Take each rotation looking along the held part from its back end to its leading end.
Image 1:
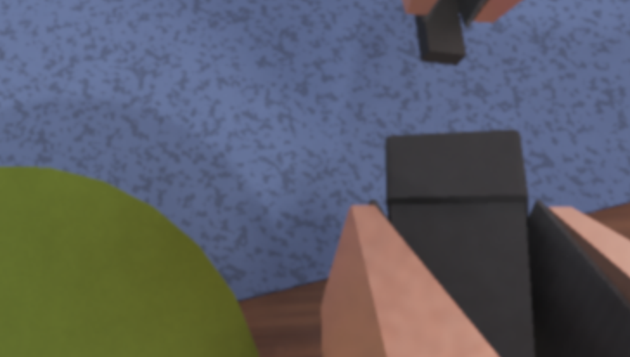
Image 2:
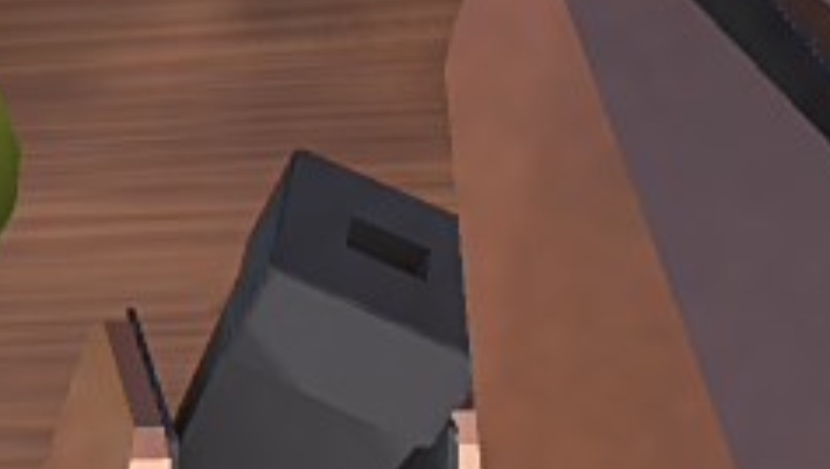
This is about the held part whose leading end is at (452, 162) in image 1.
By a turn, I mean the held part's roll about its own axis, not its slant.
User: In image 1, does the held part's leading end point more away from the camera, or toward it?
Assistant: Away
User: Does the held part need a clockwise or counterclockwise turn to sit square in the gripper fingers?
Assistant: Clockwise
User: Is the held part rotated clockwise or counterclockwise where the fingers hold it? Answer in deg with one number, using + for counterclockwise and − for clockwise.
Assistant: +24
